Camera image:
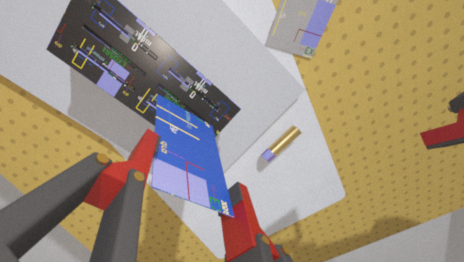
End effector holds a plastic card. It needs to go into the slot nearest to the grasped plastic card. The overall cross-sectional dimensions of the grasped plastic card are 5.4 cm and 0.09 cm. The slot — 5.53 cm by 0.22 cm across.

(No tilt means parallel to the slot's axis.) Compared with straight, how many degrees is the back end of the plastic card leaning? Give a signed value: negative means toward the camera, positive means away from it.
+16°

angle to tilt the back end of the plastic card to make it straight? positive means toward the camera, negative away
+16°

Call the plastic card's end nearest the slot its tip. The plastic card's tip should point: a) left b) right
a

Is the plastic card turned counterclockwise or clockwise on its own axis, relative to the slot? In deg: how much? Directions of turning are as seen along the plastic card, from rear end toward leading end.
Counterclockwise, 5 degrees

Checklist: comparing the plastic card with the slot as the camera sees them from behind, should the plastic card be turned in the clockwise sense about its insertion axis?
Yes
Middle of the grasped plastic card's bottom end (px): [186, 111]
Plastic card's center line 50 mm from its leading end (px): [191, 155]
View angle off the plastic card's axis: 34 degrees
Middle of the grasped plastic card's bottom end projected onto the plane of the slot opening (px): [184, 104]
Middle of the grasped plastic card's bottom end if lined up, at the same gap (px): [186, 112]
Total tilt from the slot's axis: 17 degrees
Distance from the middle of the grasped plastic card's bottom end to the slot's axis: 0.9 mm
